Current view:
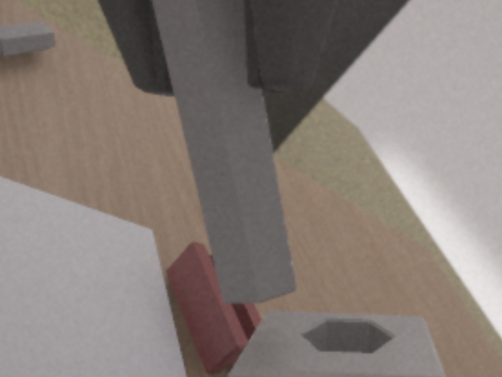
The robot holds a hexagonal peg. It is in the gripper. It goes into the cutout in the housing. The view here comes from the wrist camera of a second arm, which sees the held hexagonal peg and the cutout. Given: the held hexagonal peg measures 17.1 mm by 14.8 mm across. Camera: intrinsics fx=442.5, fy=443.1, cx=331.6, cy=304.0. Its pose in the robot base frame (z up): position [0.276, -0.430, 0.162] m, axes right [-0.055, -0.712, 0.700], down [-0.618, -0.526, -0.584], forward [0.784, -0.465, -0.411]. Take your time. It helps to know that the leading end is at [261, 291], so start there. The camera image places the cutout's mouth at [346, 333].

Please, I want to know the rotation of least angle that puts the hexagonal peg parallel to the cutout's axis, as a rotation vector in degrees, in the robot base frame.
[9, -3, -1]

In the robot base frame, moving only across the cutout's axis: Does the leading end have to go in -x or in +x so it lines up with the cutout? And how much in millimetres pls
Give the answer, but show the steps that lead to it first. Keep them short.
Move right ≈ 18.0 mm, along [0.00, -0.74, 0.68]
Move away from the camera ≈ -1.4 mm, along [0.94, -0.22, -0.24]
x: 18.0 × 0.0 + -1.4 × 0.94 = -1.3 mm
Final answer: 1.3 mm -x

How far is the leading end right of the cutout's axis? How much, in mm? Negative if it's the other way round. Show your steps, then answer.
Leading end at [261, 291], cutout at [346, 333]
Gap along the axis ≈ 9.1 mm
Pushed straight in, it lands at [263, 332]
Its miss has a component of 83.9 px left
Scale that way ≈ 4.65 px/mm
Offset = 83.9 / 4.65 = 18.0 mm
Final answer: -18.0

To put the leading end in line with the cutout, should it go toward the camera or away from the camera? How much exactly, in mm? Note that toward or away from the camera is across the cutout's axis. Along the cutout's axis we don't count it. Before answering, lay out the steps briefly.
Leading end at [261, 291], cutout at [346, 333]
Gap along the axis ≈ 9.1 mm
Pushed straight in, it lands at [263, 332]
Its miss has a component of 2.5 px away from the camera
Scale that way ≈ 1.8 px/mm
Offset = 2.5 / 1.8 = 1.4 mm
Final answer: 1.4 mm toward

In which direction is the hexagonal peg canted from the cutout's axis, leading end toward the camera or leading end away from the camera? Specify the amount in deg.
1 degree toward

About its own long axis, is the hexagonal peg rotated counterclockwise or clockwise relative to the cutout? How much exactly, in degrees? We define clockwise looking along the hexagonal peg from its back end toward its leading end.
20 degrees clockwise

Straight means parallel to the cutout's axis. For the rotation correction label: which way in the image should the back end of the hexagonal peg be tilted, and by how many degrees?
Right, 9°

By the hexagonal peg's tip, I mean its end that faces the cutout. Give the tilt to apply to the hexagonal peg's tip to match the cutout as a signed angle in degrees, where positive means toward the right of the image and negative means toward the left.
-9°

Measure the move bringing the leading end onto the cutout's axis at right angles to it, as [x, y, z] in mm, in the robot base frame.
[-1.4, -13.0, 12.5]
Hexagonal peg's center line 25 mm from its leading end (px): [236, 167]
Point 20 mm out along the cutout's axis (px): [349, 241]
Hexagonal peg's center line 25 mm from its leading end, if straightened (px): [256, 166]
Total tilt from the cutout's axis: 9 degrees
